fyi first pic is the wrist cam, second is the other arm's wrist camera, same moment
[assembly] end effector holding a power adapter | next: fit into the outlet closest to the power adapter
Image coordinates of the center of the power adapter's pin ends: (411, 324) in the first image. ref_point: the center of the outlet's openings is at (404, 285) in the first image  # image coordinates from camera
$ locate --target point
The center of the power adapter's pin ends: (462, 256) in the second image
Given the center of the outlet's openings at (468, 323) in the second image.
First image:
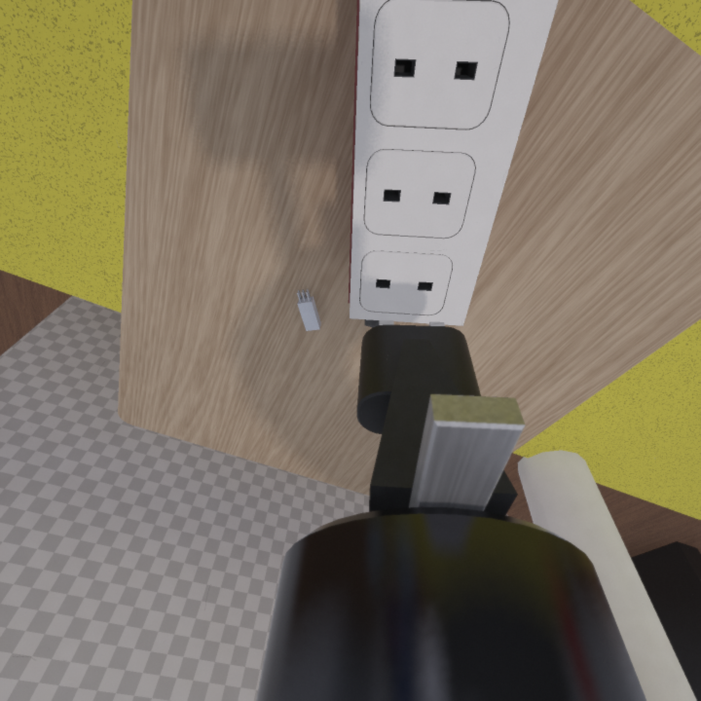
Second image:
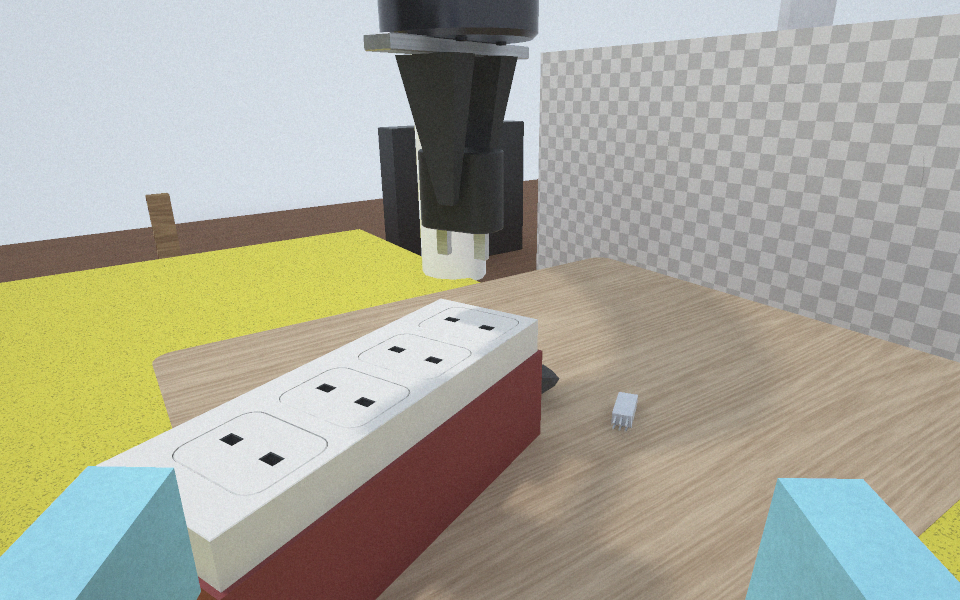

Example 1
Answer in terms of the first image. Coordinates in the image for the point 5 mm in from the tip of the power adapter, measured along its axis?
(411, 331)
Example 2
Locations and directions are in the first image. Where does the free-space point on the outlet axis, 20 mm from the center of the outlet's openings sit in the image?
(405, 306)
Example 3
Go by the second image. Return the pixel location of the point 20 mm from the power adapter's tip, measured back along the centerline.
(461, 217)
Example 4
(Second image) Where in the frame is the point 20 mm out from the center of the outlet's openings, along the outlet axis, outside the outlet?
(468, 287)
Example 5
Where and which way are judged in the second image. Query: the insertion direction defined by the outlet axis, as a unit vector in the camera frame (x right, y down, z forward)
[0.02, 0.94, 0.35]
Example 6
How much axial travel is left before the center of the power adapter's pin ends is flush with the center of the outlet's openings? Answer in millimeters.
36.6 mm
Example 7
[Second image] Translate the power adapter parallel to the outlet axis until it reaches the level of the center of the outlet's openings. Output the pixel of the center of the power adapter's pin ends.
(464, 324)
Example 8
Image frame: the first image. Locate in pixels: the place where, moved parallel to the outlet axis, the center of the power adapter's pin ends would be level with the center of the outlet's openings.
(407, 281)
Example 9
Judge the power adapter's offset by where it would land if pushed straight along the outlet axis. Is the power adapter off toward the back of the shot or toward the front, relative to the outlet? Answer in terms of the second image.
Toward the front
